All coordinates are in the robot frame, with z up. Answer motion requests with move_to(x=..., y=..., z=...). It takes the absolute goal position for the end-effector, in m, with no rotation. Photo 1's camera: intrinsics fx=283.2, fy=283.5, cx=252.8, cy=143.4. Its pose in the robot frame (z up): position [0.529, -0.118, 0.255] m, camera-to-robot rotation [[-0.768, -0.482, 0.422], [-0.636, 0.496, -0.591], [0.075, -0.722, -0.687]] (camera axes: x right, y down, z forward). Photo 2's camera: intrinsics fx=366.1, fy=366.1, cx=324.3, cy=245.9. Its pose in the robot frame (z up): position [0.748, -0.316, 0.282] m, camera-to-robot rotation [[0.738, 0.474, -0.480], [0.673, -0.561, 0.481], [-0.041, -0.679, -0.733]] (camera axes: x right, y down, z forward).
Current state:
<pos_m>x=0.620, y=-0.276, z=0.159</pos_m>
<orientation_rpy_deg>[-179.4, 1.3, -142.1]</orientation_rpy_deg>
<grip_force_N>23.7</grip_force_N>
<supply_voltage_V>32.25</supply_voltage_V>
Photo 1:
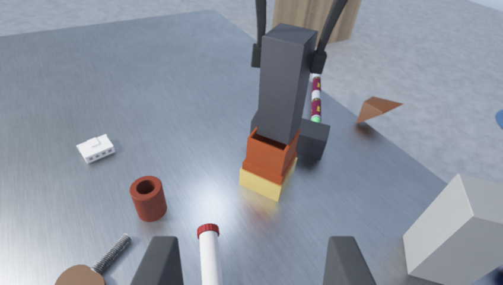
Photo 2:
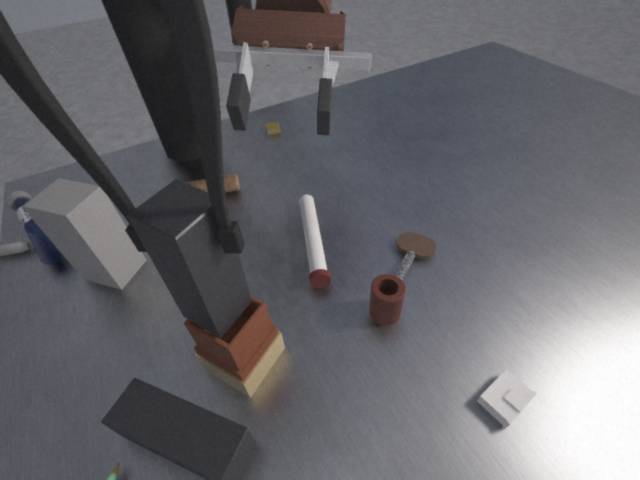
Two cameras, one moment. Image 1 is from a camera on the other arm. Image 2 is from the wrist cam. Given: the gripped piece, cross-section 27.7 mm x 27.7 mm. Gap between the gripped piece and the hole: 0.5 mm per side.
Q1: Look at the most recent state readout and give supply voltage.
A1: 32.25 V
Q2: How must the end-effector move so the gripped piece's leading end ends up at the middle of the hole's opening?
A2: move_to(x=0.622, y=-0.274, z=0.155)
